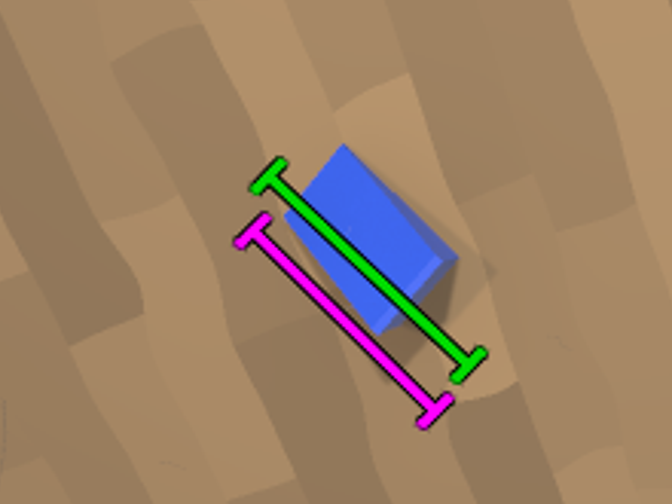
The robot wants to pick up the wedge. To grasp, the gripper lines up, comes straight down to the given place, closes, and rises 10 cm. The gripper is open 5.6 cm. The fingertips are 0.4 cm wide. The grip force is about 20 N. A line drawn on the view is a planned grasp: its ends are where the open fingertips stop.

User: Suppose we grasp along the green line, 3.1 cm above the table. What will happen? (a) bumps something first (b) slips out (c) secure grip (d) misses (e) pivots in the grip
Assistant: d
